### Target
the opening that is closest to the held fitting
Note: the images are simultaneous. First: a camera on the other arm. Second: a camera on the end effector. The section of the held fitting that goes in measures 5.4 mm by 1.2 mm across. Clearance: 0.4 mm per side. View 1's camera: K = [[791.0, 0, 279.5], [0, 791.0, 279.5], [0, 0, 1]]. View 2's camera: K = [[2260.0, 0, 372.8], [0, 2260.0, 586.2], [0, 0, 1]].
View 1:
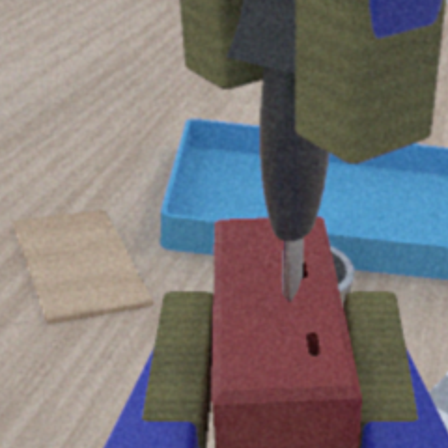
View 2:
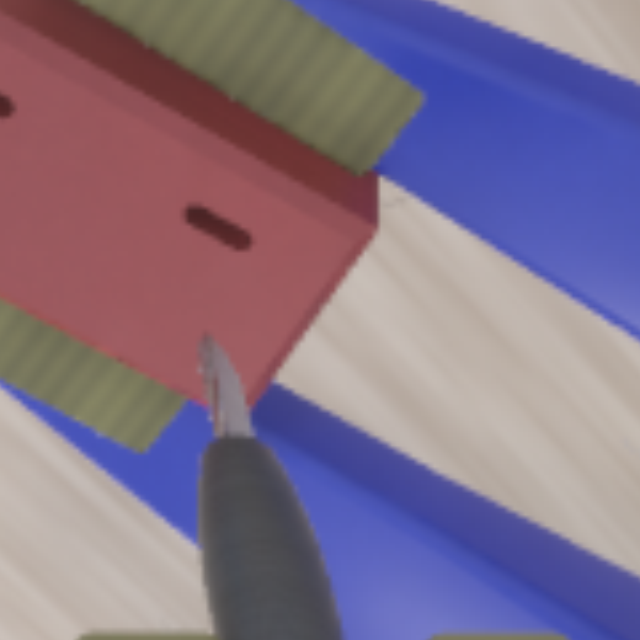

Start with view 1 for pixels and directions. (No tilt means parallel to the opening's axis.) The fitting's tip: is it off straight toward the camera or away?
Away, by 13°.
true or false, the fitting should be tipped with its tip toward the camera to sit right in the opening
true
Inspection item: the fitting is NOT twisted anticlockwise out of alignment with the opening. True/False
True
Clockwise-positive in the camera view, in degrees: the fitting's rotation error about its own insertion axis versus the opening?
27°
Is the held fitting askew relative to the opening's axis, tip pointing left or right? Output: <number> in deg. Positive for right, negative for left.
-1
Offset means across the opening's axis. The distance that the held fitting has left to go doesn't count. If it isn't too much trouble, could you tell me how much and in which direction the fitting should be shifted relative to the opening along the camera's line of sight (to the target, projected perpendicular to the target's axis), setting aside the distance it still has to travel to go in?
2.7 mm away from the camera
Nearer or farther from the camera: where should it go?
farther
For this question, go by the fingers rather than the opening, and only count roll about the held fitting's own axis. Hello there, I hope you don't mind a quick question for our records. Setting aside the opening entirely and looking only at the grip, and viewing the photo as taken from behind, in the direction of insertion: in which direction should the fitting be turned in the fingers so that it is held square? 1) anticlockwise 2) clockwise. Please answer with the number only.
2
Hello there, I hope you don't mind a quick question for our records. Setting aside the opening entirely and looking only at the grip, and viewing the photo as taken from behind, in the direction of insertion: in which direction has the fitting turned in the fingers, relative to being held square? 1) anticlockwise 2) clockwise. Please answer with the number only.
1
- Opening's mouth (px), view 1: (313, 344)
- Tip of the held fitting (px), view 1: (292, 295)
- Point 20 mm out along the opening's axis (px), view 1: (316, 236)
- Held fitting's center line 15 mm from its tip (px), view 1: (294, 221)
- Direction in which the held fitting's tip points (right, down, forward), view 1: [0.00, 0.67, 0.74]
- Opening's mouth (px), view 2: (218, 227)
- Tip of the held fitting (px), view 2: (214, 346)
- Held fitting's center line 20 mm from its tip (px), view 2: (253, 518)
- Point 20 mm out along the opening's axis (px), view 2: (203, 355)
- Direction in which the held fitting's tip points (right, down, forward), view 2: [-0.19, -0.69, 0.70]
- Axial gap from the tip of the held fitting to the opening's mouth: 11.5 mm
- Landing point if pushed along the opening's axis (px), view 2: (222, 274)
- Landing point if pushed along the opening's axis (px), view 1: (292, 354)
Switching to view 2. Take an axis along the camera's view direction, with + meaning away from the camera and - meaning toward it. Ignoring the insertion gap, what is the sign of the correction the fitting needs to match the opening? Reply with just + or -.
-
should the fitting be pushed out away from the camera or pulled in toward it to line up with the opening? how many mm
pulled in toward the camera, 4.2 mm
